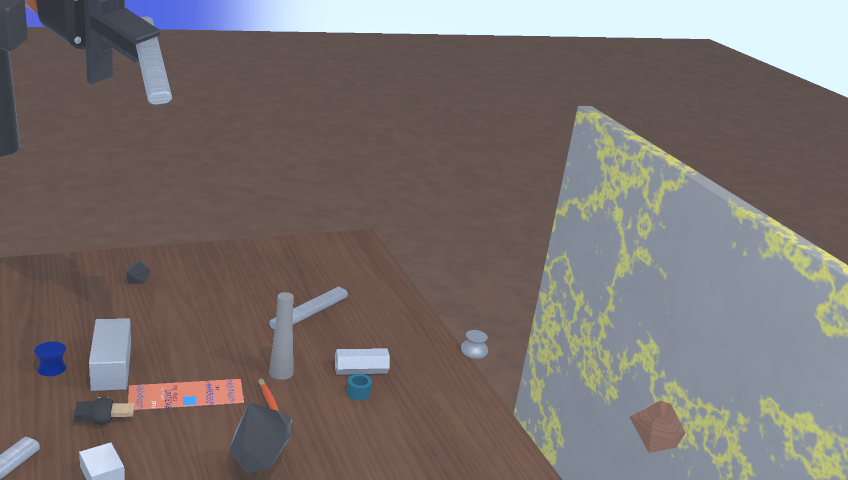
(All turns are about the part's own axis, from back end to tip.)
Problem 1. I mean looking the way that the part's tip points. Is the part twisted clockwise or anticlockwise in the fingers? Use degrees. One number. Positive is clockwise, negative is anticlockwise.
7.9
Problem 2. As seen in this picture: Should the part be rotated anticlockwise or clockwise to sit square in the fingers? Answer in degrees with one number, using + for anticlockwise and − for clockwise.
-7.9
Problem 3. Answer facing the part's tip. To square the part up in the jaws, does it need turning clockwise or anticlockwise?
clockwise
